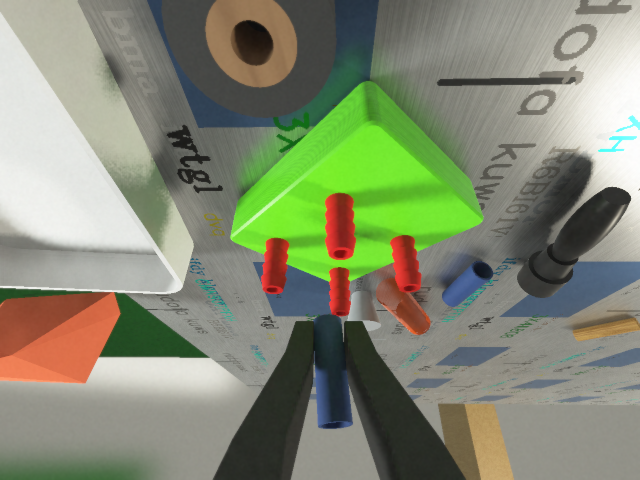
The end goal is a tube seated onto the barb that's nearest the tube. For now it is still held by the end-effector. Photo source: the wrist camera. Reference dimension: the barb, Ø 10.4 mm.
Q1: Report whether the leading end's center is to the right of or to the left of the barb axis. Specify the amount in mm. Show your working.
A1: Leading end at (327, 320), barb at (340, 313)
Gap along the axis ≈ 3.6 mm
Pushed straight on, it lands at (327, 313)
Its miss has a component of 13.4 px to the left
Scale that way ≈ 2.14 px/mm
Offset = 13.4 / 2.14 = 6.3 mm
Answer: Left, 6.3 mm
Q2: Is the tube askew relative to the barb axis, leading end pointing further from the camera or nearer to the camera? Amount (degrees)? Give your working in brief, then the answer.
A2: If it were straight, the tube would be seen about 71° from end-on
It's seen about 64° from end-on
Its rear end leans 71 - 64 = 7° nearer to the camera, so its leading end points further from the camera
Answer: Further, 7 deg
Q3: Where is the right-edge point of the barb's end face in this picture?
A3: (349, 313)
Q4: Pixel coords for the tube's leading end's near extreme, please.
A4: (326, 314)
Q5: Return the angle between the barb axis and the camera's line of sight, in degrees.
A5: 70 deg
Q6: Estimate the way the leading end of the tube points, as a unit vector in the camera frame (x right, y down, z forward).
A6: [-0.06, -0.75, 0.66]
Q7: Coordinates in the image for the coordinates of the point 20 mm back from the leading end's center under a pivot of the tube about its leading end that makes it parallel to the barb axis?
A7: (327, 366)
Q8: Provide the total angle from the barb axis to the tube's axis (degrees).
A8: 9 deg
